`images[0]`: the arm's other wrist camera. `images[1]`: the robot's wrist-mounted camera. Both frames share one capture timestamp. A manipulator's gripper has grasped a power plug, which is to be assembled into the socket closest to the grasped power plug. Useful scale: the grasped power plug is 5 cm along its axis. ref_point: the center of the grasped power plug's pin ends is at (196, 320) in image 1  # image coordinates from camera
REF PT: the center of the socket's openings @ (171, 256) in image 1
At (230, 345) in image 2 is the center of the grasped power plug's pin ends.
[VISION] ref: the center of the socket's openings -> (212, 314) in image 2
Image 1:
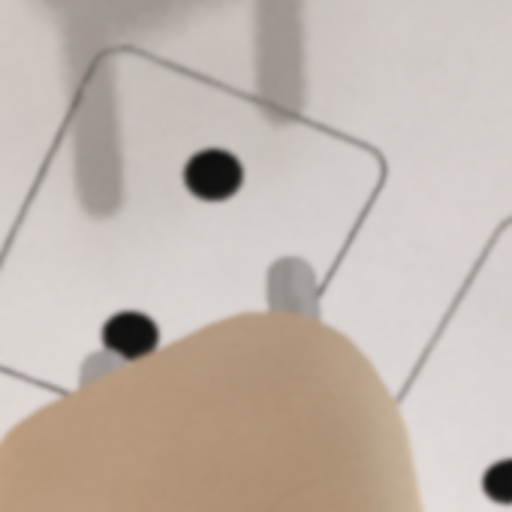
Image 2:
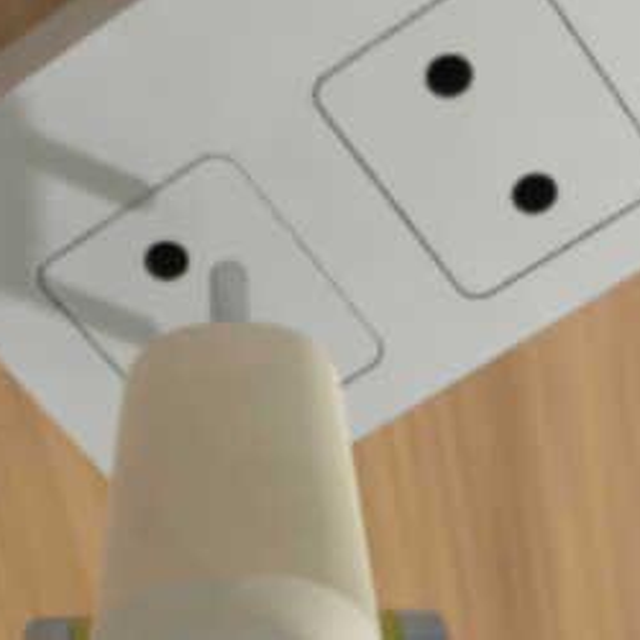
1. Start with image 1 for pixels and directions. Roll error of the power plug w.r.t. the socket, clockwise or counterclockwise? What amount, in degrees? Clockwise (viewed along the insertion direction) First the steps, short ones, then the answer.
Across its tip, its midline runs from (84, 376) to (311, 263)
Matched to the socket, that would run from (143, 420) to (252, 216)
So it's rolled about 35° clockwise
=> 35° clockwise
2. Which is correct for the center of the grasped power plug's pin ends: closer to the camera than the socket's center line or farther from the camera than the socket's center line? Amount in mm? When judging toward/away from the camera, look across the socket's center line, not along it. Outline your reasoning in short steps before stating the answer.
Image 1: tip at (196, 320), socket at (171, 256)
Image 2: tip at (230, 345), socket at (212, 314)
Let g be the gap along the axis, d the offset away from image 1's camera, and s the offset to the right in image 1
s ≈ 2.5 mm
In image 1 it looks 5.3 mm out along the axis: 0.56 g + 0.83 d - 0.01 s = 5.3
In image 2 it looks 2.1 mm across the axis (right is positive): 0.87 d + 0.5 s = 2.1
Solving: g = 8.1 mm, d = 1.0 mm
=> 1.0 mm farther
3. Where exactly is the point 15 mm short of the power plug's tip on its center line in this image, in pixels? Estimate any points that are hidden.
(195, 440)
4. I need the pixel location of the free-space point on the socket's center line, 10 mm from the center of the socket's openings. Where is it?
(168, 323)
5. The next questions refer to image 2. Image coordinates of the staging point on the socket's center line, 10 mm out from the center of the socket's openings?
(212, 367)
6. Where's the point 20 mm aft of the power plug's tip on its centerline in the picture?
(232, 473)
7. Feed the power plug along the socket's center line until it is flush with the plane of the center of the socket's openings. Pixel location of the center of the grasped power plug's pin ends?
(229, 303)
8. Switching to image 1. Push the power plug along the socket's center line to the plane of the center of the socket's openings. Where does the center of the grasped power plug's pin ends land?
(197, 266)
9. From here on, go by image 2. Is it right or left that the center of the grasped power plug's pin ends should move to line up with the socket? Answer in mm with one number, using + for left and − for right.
2.1
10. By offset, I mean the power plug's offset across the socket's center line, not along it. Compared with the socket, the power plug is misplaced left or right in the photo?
Right
